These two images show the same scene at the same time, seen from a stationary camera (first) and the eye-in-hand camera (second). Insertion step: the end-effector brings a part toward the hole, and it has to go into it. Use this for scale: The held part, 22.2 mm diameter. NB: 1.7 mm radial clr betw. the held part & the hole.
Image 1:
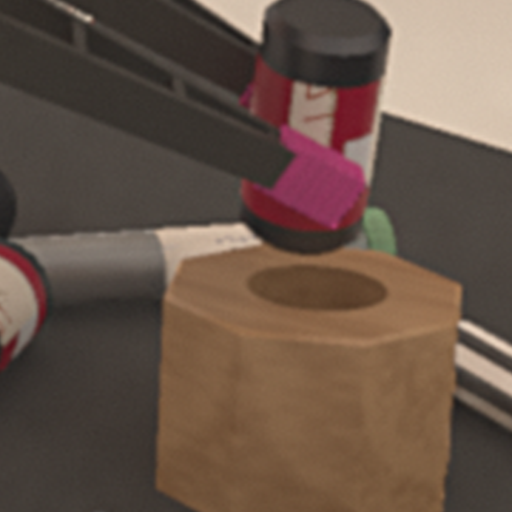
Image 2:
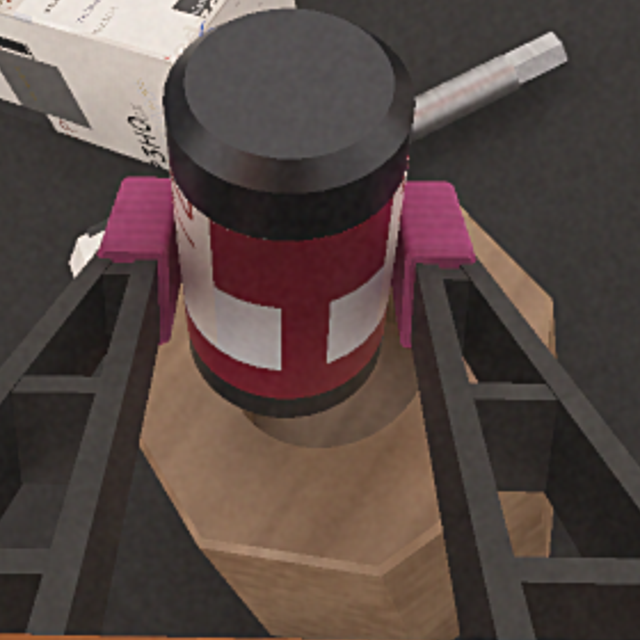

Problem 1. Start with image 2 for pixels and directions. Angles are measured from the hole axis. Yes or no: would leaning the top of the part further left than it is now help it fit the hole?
yes
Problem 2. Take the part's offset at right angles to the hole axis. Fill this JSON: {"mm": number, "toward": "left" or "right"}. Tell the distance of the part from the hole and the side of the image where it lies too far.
{"mm": 4.0, "toward": "left"}
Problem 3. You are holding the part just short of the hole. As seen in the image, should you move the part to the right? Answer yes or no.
Yes
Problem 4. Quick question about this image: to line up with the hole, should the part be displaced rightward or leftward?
It should be displaced rightward.
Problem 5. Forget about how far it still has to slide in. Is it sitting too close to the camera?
Yes
